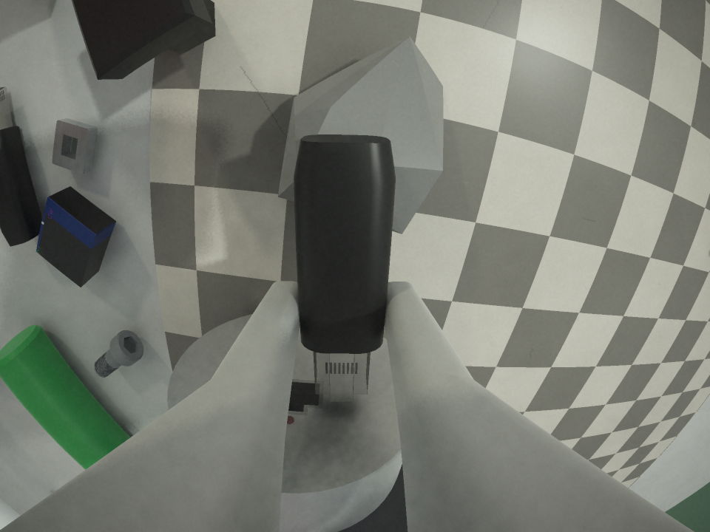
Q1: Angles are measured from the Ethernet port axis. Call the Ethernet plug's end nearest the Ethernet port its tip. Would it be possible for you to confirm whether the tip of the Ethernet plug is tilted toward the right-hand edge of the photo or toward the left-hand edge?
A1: It is tilted toward the right-hand edge.
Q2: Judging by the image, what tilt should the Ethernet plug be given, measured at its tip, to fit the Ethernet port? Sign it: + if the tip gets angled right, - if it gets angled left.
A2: -3°
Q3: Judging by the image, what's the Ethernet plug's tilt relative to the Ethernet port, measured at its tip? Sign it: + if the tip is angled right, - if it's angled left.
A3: 3°
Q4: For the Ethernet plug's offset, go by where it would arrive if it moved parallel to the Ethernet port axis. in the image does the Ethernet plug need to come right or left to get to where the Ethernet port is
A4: left
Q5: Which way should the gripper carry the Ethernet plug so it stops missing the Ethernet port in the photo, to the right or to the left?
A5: It should carry it to the left.
